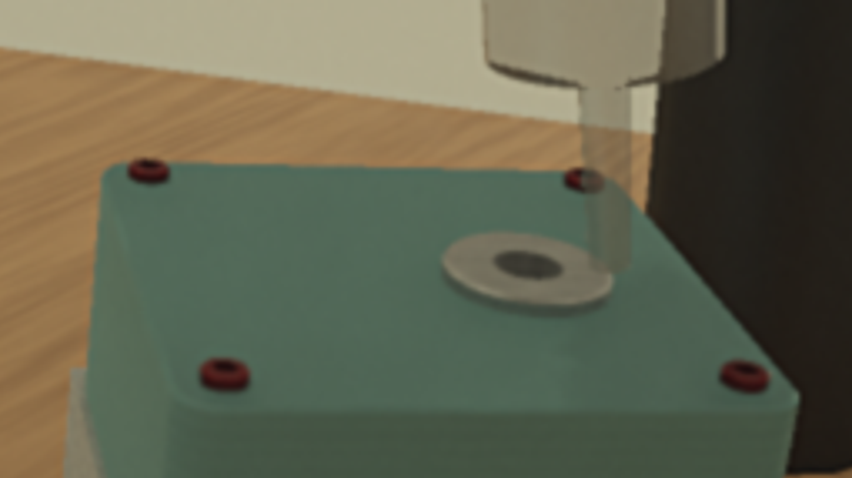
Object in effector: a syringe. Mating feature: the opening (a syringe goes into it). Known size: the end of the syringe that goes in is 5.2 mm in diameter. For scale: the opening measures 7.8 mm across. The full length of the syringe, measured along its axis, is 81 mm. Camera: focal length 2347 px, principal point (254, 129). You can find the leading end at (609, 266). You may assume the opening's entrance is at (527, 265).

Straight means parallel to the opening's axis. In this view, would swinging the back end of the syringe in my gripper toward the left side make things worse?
Yes

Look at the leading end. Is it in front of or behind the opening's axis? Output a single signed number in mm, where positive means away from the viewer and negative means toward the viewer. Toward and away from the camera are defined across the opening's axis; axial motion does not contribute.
-15.5

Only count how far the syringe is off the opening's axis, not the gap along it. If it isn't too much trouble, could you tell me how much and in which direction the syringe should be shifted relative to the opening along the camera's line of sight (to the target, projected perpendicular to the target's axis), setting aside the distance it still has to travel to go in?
15.5 mm away from the camera

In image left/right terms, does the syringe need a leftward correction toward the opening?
Yes

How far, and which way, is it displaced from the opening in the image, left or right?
8.4 mm right

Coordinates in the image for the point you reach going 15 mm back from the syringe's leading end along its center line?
(605, 127)

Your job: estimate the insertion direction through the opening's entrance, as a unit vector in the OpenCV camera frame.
[-0.09, 0.93, 0.35]

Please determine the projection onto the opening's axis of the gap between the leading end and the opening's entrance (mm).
7.8

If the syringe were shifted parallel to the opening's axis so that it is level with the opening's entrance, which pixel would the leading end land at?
(598, 335)

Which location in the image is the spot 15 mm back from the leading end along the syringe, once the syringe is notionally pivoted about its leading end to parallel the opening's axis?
(631, 129)
